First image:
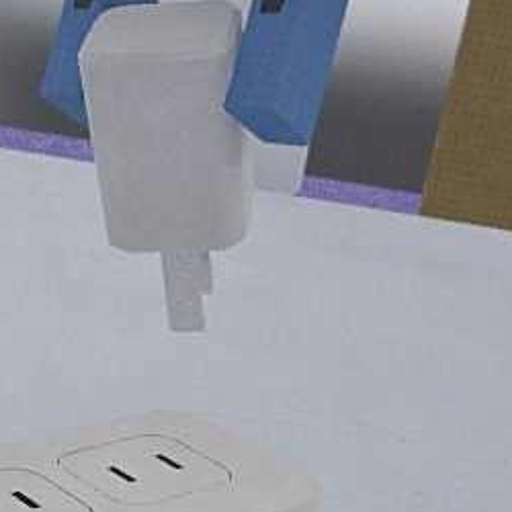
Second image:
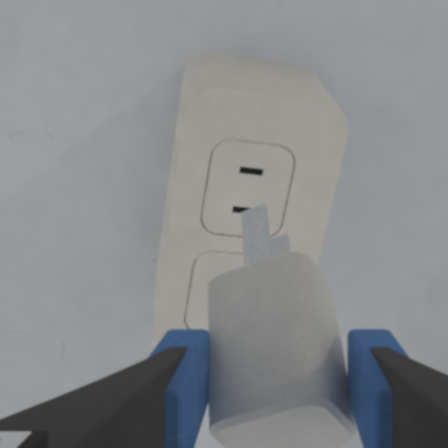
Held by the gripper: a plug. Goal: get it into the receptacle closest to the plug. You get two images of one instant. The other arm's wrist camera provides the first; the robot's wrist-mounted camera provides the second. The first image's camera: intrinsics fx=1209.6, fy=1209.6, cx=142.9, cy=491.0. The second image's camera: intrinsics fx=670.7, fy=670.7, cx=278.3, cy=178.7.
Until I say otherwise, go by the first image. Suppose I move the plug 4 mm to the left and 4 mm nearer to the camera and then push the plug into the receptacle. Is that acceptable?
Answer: Not yet. Tilt the plug's rear end 14° to the right and 17° further from the camera, pivoting on its tip. Turn it 38° clockwise, as seen from its rear end. Then make that move, and guide it straight in.
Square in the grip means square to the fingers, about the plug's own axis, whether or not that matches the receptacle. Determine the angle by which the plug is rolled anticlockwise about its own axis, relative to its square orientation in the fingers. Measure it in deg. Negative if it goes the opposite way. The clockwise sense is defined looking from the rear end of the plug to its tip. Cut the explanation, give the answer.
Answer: +25
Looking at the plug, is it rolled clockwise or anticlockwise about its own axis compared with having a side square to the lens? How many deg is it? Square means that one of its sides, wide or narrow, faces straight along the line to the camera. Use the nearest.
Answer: 12° clockwise
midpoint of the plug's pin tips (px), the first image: (192, 311)
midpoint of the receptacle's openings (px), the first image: (145, 467)
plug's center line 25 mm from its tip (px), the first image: (178, 190)
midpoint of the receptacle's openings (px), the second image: (247, 191)
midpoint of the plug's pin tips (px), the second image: (265, 223)
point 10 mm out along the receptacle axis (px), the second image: (251, 206)
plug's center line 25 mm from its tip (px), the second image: (273, 309)
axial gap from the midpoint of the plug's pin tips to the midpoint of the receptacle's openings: 32 mm
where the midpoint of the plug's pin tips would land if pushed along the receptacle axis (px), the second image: (251, 172)
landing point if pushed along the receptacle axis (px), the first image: (167, 462)
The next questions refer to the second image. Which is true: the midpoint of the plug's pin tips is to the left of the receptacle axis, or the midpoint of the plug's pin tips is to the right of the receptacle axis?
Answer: right
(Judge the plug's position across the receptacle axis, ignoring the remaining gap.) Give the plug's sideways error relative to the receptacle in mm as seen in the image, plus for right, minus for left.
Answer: +2 mm
